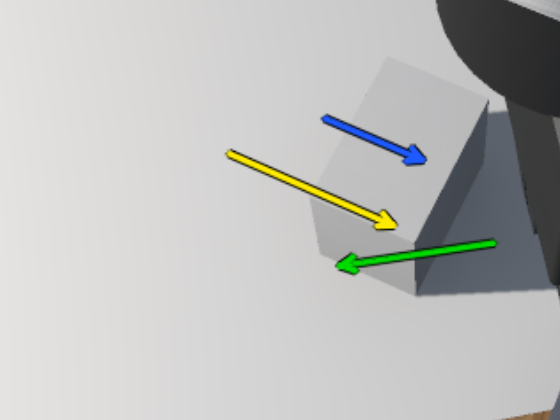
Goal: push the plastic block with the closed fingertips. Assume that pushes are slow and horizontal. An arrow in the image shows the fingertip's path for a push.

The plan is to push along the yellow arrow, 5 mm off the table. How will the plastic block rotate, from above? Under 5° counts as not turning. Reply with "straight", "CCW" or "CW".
CCW
